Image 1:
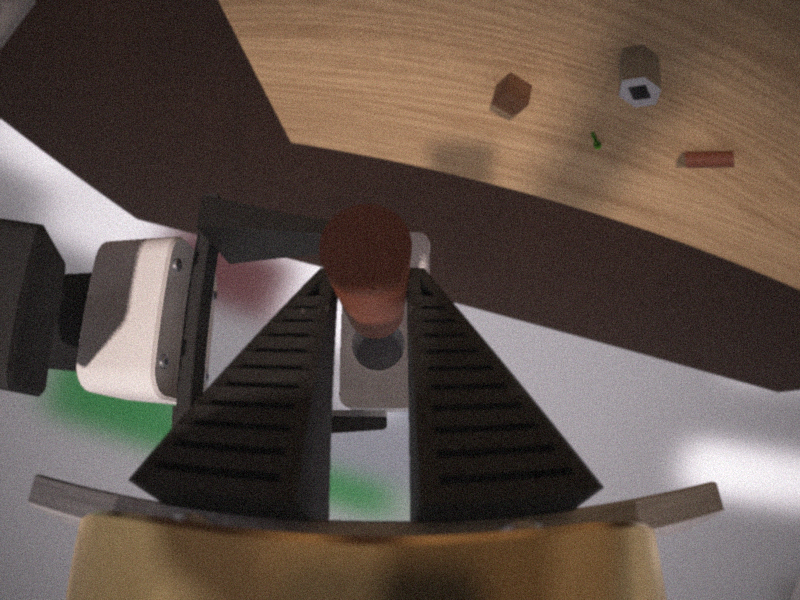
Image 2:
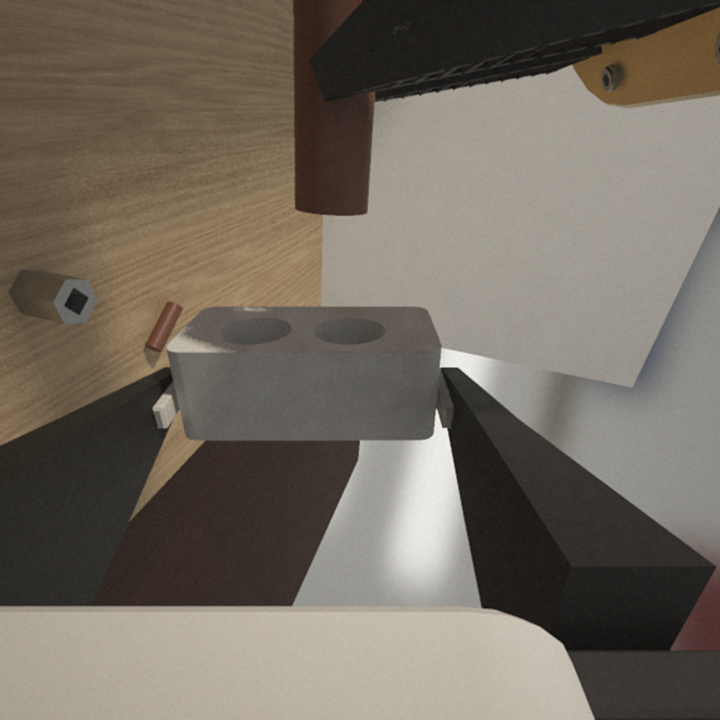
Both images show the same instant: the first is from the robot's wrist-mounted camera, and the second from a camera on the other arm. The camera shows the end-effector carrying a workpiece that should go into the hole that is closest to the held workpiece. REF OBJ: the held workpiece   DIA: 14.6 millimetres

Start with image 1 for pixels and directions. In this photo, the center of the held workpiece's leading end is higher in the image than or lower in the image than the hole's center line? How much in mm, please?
higher, 3.3 mm
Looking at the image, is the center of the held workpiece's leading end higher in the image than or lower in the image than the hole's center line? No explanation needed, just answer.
higher
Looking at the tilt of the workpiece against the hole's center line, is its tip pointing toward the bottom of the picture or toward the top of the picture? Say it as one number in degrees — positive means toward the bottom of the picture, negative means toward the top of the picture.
-4
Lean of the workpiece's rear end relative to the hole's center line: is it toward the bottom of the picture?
yes
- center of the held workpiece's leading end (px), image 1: [375, 310]
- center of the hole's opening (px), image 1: [378, 344]
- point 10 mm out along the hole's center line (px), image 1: [377, 337]
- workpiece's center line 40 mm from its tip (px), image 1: [366, 256]
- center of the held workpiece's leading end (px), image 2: [331, 210]
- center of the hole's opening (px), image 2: [349, 330]
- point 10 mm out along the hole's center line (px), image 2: [349, 287]
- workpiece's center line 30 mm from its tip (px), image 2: [336, 25]
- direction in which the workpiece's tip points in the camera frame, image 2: [-0.06, 0.89, 0.45]
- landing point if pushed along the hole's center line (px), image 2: [335, 330]
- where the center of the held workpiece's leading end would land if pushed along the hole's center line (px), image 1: [378, 333]
